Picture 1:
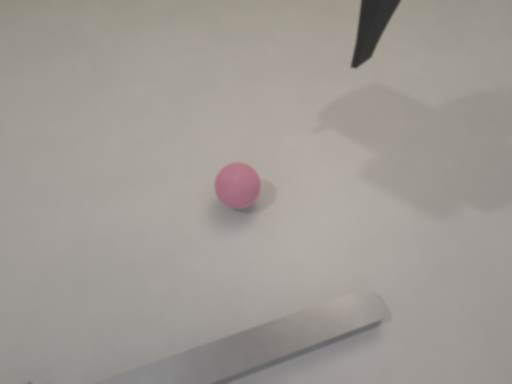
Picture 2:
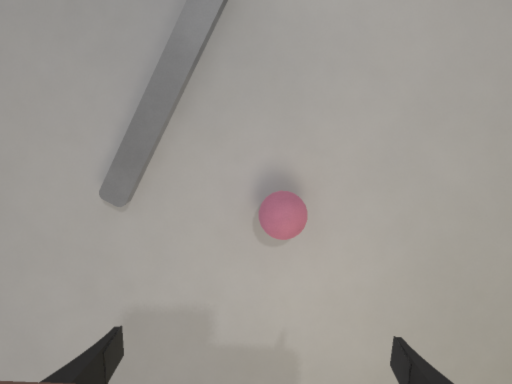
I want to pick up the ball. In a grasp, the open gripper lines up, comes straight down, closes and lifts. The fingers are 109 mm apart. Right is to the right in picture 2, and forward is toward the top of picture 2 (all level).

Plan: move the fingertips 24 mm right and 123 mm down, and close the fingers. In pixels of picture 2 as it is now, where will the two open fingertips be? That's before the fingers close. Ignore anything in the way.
(219, 235) and (366, 240)

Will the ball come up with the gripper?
No

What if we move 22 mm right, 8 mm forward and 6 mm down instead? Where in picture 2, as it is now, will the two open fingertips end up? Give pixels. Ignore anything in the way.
(178, 314) and (440, 324)

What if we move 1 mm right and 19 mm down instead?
(140, 314) and (378, 323)

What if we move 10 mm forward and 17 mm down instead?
(136, 296) and (379, 304)

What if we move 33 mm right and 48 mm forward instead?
(198, 229) and (491, 238)

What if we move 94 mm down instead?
(178, 250) and (341, 256)

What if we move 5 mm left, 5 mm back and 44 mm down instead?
(147, 295) and (352, 302)
